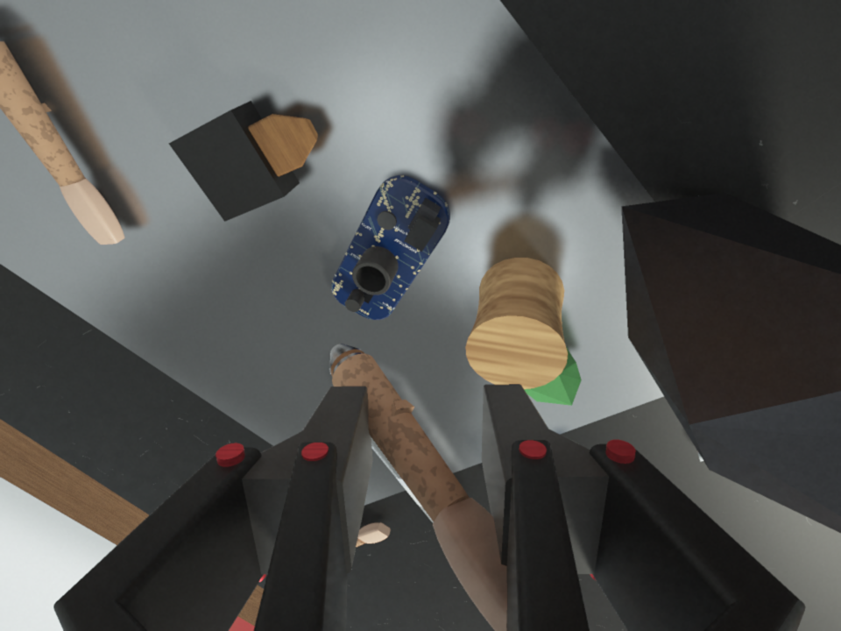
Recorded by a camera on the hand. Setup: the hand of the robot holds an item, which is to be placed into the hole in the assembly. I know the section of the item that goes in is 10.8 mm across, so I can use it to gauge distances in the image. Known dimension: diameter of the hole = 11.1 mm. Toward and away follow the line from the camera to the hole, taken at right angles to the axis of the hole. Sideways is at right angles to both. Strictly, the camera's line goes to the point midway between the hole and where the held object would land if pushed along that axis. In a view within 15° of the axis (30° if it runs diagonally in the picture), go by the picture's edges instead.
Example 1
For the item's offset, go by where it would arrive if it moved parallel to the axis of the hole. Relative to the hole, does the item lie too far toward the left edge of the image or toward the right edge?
It lies too far toward the right edge.

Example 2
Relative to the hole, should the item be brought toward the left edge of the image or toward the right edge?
It should be brought toward the left edge.

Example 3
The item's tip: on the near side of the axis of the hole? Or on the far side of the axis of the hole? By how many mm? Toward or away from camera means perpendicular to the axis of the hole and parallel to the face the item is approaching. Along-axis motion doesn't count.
near side, 1.6 mm

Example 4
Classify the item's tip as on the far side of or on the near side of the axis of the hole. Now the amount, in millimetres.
near side, 1.6 mm

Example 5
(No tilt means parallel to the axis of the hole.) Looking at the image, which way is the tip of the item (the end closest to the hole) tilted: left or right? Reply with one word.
left

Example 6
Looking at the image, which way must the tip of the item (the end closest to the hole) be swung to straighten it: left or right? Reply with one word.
right

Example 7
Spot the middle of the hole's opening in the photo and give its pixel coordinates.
(370, 279)

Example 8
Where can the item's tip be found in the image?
(338, 350)

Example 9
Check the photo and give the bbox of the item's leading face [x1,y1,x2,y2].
[330, 343, 346, 357]

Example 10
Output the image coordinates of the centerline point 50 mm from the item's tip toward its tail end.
(437, 490)

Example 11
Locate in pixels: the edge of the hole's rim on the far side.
(365, 289)

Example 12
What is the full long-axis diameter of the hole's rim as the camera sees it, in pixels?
31 px

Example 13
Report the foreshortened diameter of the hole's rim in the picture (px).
24 px

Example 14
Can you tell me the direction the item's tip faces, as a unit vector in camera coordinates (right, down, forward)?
[-0.55, -0.56, 0.62]

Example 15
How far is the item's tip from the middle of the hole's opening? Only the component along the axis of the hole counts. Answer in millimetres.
37.4 mm

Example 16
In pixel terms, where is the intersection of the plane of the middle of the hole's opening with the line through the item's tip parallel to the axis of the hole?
(377, 279)
